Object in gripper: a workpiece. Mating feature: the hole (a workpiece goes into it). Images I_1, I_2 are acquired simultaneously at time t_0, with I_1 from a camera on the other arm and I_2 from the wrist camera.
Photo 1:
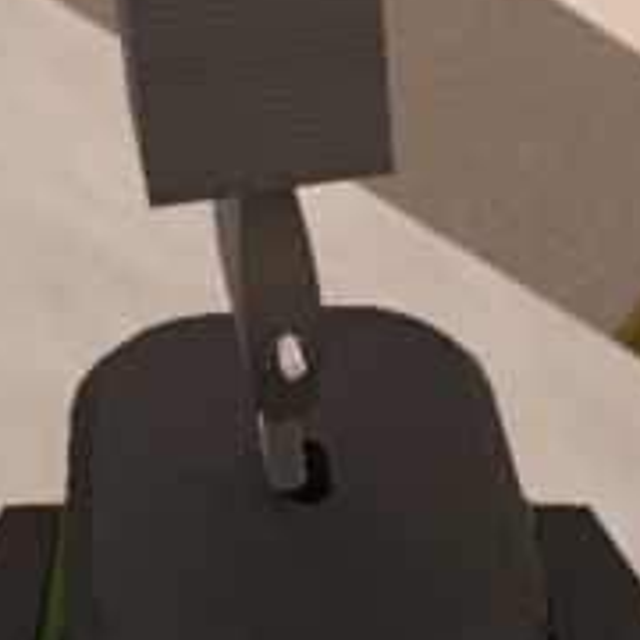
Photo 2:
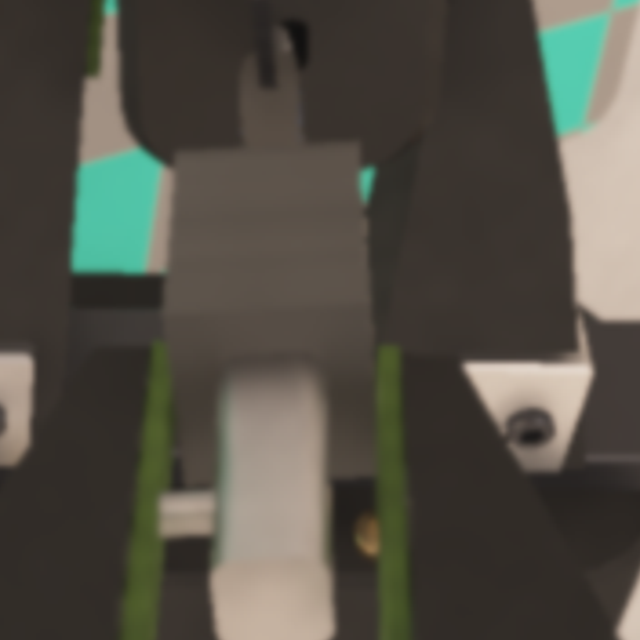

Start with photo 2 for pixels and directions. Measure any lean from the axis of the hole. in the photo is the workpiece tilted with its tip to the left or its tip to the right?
right
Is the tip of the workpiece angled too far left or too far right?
Too far right
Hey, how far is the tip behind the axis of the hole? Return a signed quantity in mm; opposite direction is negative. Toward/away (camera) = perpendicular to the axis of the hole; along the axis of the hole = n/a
-0.1
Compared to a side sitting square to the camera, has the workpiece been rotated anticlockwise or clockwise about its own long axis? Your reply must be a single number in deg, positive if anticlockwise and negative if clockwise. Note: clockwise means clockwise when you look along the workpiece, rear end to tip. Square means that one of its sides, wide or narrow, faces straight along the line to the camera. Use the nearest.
5
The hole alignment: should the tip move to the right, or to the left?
Right
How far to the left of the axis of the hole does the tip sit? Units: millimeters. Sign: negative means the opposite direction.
1.2
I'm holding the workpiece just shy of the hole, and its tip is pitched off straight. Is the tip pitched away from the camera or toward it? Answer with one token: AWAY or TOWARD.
AWAY
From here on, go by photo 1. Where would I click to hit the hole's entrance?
[306, 471]
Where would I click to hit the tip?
[284, 466]
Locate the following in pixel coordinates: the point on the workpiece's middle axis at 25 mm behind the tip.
[244, 44]
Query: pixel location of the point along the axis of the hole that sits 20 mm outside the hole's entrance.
[301, 154]
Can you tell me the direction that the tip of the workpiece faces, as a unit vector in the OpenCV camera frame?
[0.07, 0.95, 0.31]
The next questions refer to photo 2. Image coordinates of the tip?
[276, 49]
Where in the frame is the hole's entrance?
[291, 46]
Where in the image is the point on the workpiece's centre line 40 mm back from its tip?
[273, 466]
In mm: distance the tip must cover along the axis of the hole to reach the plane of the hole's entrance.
0.4 mm
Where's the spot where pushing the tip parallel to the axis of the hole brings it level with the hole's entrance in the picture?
[275, 46]
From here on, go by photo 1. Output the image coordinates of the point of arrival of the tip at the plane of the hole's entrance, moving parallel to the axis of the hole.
[284, 472]
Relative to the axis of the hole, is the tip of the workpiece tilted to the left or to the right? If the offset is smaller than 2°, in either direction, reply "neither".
Right
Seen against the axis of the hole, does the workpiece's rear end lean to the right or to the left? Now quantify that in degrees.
Left, 4°
